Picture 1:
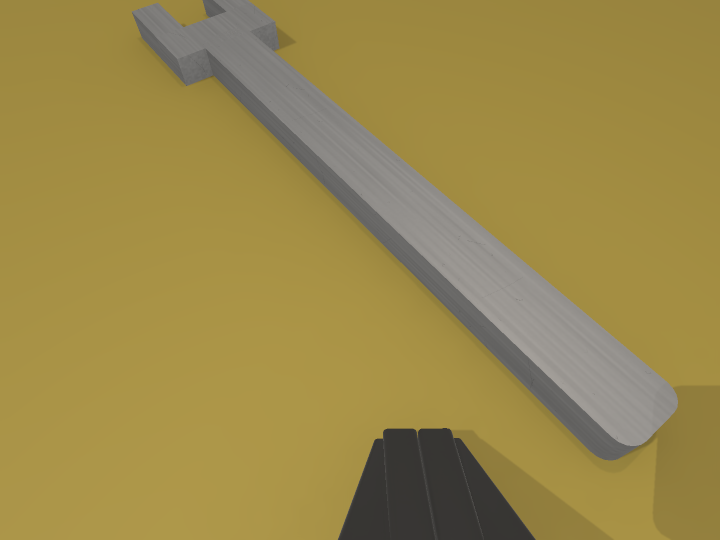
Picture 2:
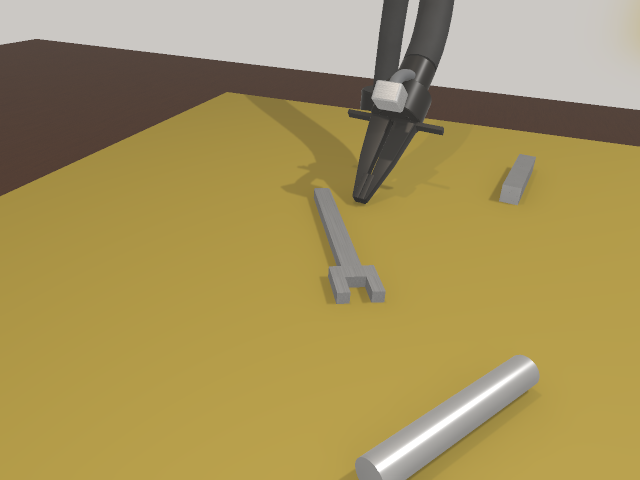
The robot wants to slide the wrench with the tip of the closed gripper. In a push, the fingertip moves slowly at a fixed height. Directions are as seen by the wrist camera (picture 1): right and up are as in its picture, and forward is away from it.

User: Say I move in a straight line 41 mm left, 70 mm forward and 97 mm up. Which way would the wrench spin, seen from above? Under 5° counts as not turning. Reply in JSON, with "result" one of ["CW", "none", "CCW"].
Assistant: {"result": "none"}
